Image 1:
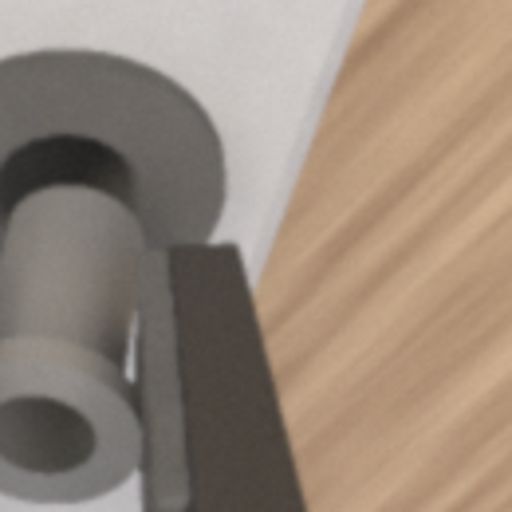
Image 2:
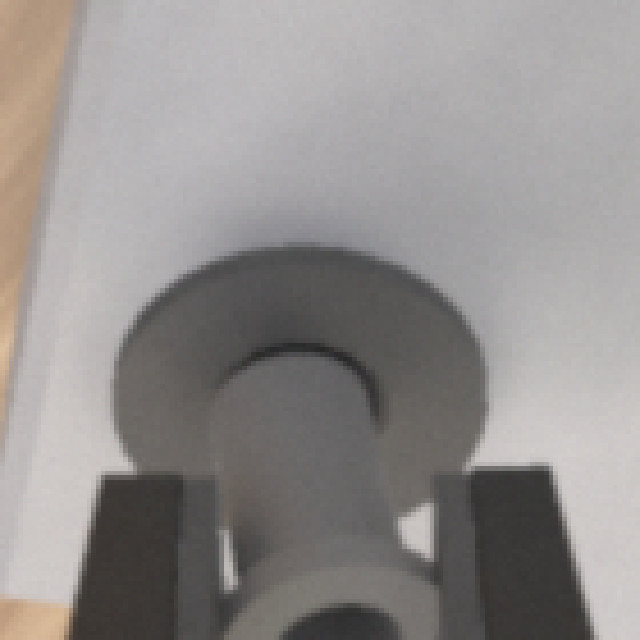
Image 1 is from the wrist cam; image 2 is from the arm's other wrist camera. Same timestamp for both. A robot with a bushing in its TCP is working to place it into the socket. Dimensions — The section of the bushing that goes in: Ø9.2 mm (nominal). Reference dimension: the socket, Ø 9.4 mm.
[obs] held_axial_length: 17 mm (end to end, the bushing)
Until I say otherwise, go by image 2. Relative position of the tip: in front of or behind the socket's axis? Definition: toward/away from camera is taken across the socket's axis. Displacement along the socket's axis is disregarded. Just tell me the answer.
in front
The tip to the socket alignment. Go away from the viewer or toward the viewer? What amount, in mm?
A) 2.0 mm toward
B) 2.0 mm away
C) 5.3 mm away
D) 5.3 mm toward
B
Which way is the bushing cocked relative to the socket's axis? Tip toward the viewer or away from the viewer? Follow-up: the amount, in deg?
toward, 1°
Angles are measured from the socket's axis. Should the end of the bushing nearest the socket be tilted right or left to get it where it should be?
right
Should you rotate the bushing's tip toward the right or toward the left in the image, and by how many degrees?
Toward the right, 9°
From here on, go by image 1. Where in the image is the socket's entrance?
(64, 192)
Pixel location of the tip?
(75, 238)
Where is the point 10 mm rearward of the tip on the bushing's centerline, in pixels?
(56, 346)
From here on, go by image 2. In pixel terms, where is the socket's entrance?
(300, 409)
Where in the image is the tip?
(287, 413)
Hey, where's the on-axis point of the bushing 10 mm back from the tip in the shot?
(315, 543)
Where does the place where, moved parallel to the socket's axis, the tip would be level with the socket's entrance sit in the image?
(287, 385)
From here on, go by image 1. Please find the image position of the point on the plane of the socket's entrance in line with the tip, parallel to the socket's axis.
(74, 213)
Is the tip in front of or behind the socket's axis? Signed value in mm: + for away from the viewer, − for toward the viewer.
2.0
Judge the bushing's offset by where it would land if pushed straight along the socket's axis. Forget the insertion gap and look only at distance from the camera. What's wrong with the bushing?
Too far from the camera.
